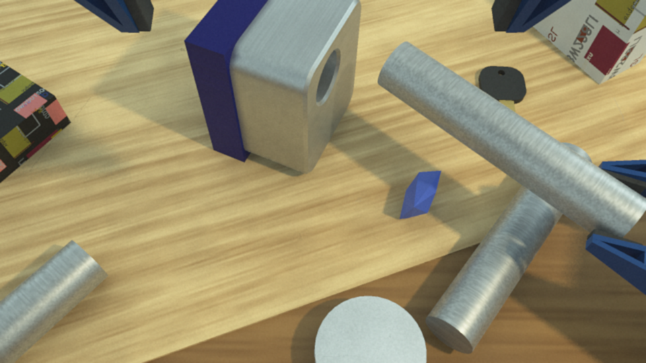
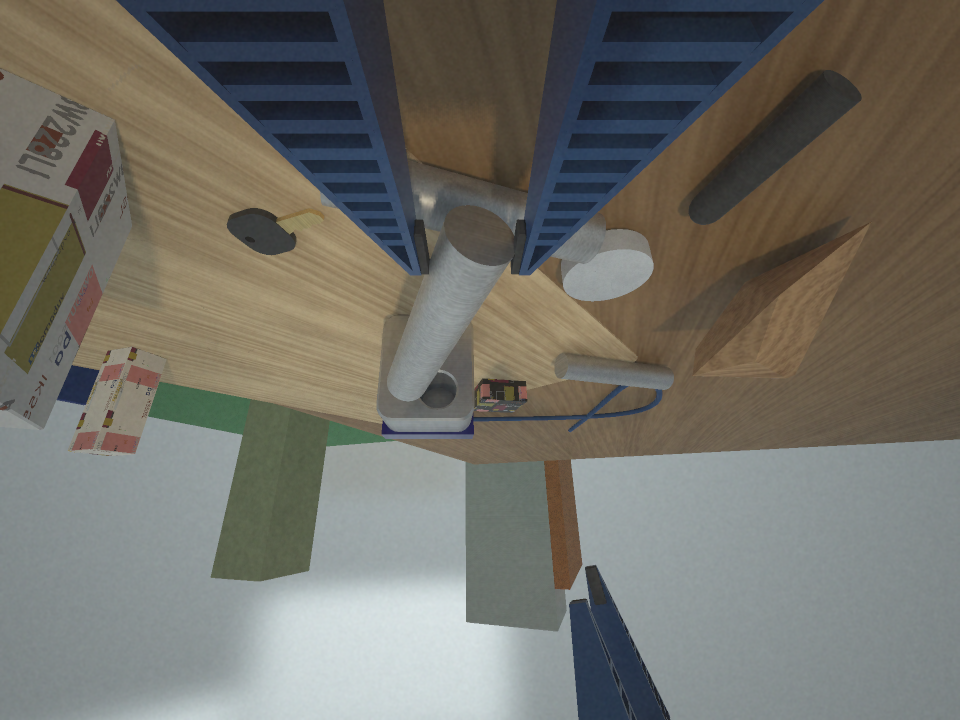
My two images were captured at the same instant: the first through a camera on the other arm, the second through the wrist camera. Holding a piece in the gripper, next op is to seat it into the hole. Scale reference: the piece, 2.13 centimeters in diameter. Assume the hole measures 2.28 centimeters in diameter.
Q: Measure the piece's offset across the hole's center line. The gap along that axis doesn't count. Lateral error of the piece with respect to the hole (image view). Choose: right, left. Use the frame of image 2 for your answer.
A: Left
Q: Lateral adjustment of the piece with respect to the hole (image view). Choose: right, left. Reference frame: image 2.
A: Right
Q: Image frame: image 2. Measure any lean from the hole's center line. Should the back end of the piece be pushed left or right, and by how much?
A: Left, 17°
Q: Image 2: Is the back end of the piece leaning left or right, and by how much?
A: Right, 17°
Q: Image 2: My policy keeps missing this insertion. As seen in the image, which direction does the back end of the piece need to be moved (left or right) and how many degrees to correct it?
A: Left, 17 degrees
